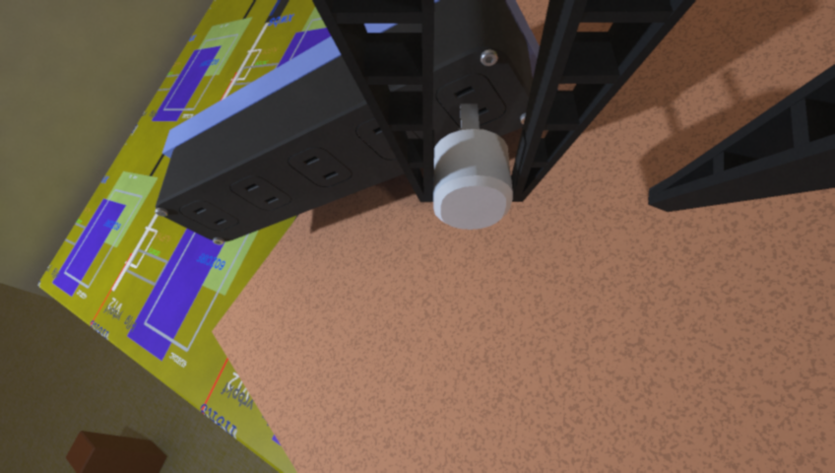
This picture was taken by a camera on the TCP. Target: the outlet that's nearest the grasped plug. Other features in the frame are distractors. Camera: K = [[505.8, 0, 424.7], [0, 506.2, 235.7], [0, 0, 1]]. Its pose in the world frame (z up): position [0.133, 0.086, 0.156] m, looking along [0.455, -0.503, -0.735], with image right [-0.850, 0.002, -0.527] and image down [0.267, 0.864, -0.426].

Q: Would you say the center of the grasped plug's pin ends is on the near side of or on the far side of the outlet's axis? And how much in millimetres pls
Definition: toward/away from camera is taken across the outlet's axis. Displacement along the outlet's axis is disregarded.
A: near side, 0.4 mm
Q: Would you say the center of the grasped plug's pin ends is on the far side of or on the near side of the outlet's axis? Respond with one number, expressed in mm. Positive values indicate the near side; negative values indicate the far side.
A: 0.4
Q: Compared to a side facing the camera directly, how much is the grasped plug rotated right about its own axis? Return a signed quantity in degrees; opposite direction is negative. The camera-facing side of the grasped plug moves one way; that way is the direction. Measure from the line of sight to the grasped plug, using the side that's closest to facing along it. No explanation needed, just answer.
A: 6
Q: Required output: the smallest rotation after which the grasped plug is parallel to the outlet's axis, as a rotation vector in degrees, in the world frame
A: [0, 0, 0]
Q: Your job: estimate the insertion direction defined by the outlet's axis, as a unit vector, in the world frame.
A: [0.00, -1.00, 0.00]
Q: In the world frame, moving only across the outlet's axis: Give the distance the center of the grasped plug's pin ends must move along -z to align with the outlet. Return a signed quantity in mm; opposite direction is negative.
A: 1.2
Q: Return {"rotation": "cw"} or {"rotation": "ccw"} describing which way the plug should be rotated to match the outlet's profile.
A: {"rotation": "ccw"}
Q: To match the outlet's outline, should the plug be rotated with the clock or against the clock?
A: against
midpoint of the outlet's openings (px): [471, 102]
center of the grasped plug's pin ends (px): [467, 116]
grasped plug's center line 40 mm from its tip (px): [472, 205]
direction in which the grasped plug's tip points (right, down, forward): [0.00, -0.86, 0.50]
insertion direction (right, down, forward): [0.00, -0.86, 0.50]
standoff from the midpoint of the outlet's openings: 7.5 mm
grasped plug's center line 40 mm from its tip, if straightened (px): [472, 205]
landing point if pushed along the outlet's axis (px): [466, 102]
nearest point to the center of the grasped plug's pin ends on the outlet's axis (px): [472, 117]
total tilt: 0°
